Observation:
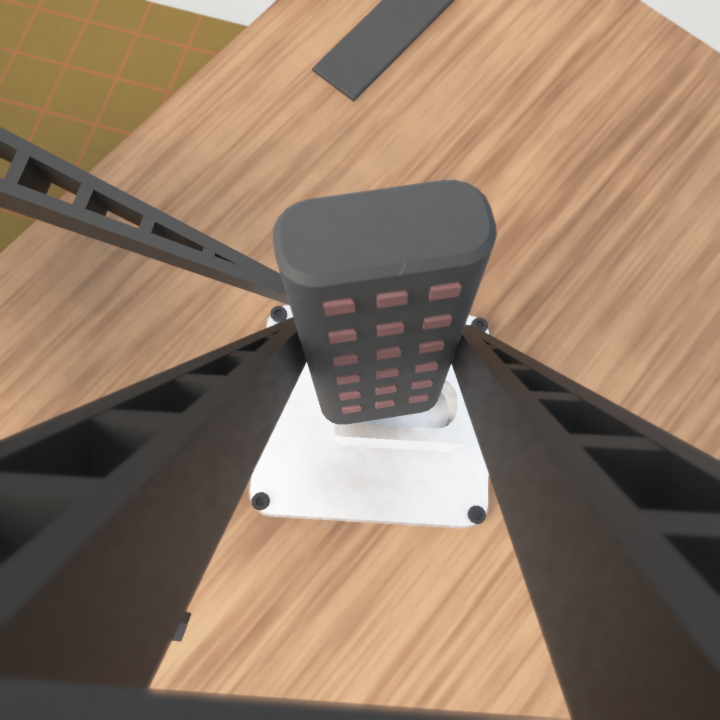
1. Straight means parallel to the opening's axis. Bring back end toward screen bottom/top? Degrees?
Toward screen bottom, 8°

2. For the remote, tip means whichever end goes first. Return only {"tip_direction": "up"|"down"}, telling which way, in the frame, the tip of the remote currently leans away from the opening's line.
{"tip_direction": "down"}

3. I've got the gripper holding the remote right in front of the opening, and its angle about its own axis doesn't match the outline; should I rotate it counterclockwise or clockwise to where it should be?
Rotate it 12° clockwise.

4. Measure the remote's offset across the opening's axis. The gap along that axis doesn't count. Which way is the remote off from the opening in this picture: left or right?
left

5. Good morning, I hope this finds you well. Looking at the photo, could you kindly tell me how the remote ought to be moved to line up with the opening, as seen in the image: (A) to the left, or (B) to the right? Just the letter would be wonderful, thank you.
B

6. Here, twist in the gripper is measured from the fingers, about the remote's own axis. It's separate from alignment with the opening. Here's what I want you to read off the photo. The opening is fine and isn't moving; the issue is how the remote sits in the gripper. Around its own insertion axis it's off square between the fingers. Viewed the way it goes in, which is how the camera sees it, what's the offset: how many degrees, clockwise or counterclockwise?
12 degrees counterclockwise

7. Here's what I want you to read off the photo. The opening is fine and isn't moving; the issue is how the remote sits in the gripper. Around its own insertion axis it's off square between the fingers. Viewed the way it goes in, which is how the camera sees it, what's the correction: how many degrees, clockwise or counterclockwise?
12 degrees clockwise

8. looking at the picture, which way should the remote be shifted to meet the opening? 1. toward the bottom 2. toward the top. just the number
2

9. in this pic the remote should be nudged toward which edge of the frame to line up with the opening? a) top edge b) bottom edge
a

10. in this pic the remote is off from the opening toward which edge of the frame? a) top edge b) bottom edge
b
